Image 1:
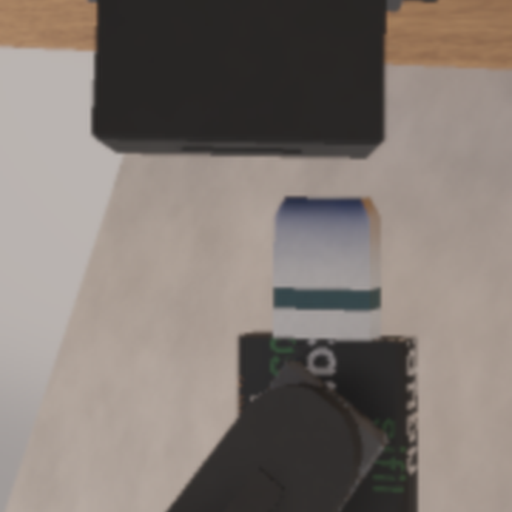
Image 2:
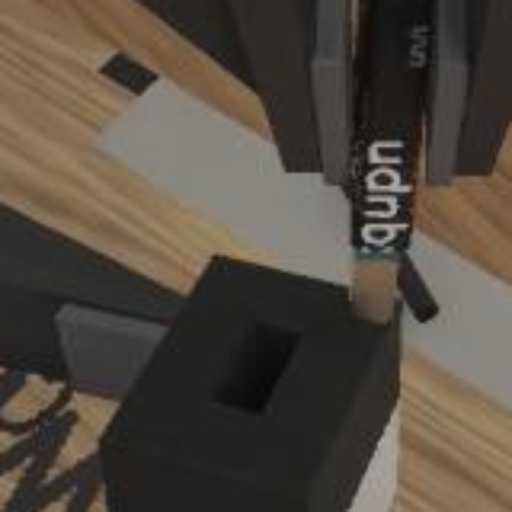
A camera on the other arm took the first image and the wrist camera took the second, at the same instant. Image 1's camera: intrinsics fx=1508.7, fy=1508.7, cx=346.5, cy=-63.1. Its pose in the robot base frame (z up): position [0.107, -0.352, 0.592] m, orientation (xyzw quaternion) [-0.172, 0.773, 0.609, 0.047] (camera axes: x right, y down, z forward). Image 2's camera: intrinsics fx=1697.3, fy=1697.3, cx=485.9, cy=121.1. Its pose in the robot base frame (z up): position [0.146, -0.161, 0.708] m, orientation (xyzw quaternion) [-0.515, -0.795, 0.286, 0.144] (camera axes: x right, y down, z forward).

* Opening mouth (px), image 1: (240, 149)
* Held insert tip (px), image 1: (327, 196)
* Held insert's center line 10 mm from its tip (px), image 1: (327, 307)
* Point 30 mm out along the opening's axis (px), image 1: (229, 508)
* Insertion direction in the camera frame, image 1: [0.02, -0.98, 0.21]
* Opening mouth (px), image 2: (257, 363)
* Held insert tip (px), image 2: (369, 292)
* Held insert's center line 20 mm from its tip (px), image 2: (384, 117)
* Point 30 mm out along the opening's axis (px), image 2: (246, 93)
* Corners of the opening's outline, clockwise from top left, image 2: (255, 318), (303, 330), (260, 411), (209, 398)
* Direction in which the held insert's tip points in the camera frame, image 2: [-0.11, 0.78, 0.62]
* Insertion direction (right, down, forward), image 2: [-0.05, 0.78, 0.62]
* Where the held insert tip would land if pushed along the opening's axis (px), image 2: (368, 321)
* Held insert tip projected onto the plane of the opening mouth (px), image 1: (328, 157)

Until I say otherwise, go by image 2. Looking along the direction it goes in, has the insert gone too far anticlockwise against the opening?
Yes

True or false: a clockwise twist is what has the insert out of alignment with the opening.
False

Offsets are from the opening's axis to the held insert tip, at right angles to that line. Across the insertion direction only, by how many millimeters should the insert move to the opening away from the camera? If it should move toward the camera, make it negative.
-5 mm

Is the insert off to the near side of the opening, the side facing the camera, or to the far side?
far

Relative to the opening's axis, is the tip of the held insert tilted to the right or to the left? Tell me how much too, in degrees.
3° left

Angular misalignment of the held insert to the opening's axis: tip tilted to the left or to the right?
Left

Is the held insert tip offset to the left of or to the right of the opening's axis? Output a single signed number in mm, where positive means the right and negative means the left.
+10

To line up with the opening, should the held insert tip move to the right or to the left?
Left

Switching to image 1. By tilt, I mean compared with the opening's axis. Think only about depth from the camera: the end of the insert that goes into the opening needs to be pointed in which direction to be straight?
Away from the camera

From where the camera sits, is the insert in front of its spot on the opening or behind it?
behind

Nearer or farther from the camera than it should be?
farther
